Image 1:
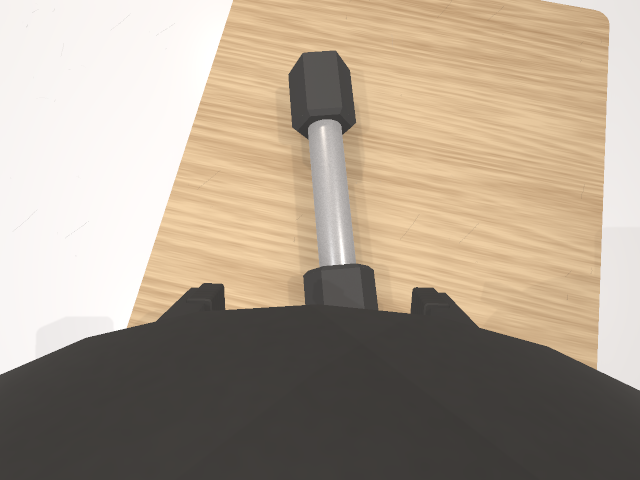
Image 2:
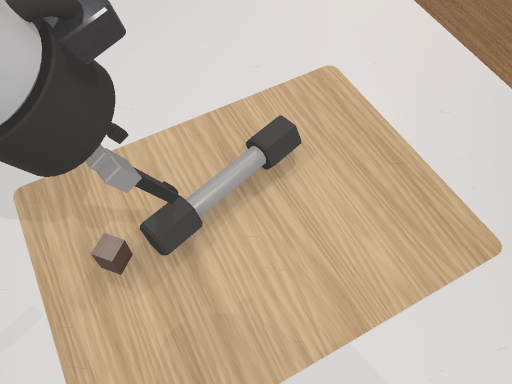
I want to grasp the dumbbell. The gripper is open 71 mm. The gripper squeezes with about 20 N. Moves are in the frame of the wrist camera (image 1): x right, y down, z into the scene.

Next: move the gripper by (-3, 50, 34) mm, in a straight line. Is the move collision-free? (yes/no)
yes

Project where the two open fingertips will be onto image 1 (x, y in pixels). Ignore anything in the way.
(238, 388) and (385, 391)

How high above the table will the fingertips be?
63 mm

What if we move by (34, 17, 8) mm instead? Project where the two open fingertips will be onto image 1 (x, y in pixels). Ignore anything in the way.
(313, 337) and (488, 340)

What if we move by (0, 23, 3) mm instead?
(227, 354) and (408, 358)

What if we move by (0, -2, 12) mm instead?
(233, 287) and (403, 290)

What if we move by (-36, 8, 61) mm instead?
(193, 292) and (318, 294)

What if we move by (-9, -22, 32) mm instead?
(224, 239) and (373, 242)

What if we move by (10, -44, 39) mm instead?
(268, 195) and (410, 198)

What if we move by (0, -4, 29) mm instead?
(243, 279) and (393, 282)

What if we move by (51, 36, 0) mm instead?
(358, 393) and (544, 396)
